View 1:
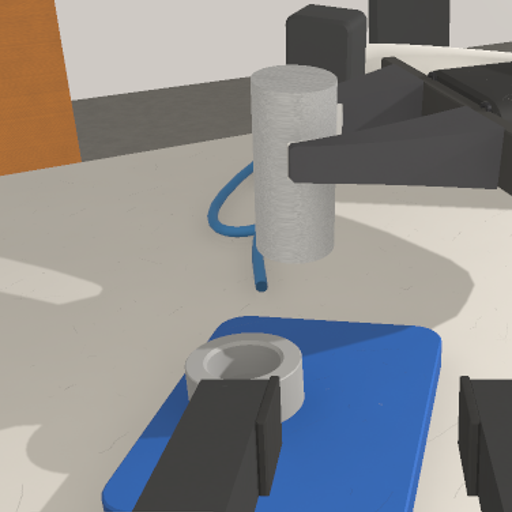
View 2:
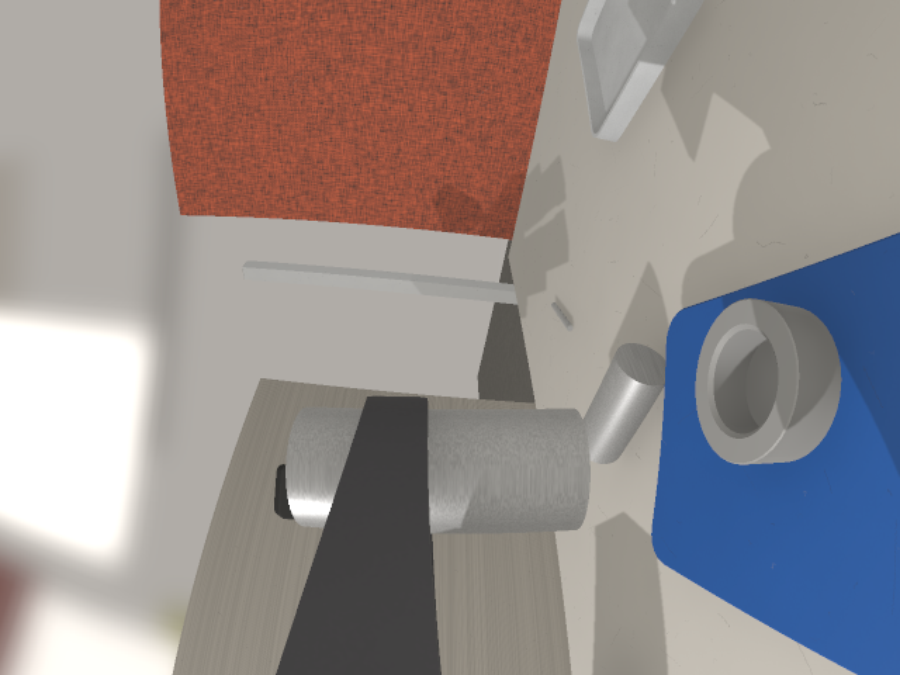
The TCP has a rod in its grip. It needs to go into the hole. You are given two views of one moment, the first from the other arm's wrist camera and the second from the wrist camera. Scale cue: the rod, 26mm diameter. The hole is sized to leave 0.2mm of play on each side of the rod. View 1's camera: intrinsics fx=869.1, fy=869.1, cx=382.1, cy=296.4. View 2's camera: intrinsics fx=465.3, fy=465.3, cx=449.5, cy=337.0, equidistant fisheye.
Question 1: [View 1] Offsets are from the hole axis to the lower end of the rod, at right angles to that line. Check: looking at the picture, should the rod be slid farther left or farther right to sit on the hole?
Farther left
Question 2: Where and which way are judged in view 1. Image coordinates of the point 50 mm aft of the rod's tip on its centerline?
(294, 99)
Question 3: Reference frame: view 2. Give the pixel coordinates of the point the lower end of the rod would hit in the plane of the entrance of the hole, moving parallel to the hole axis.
(737, 467)
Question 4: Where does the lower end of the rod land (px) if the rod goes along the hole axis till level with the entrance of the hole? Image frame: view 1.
(302, 361)
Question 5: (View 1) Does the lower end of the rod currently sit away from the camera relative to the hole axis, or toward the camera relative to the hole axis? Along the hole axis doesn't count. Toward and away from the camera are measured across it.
toward
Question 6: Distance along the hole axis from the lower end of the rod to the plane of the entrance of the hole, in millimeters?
45.2 mm
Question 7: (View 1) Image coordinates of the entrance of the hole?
(243, 359)
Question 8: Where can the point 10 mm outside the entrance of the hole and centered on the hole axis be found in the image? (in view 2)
(710, 378)
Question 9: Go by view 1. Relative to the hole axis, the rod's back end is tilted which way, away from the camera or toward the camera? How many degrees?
toward, 7°
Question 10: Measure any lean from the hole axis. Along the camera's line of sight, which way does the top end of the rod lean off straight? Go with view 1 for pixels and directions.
Toward the camera
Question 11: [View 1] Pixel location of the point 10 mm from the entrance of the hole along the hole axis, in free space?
(241, 334)
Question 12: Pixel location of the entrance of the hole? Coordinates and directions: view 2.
(739, 381)
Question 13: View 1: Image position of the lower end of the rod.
(295, 244)
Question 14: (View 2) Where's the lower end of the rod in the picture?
(573, 469)
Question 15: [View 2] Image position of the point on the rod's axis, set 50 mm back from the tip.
(336, 468)
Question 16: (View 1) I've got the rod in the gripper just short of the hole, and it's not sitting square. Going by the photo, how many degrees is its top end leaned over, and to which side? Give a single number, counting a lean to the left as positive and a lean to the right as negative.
-2°
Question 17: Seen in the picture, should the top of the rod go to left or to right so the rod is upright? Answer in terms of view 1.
left
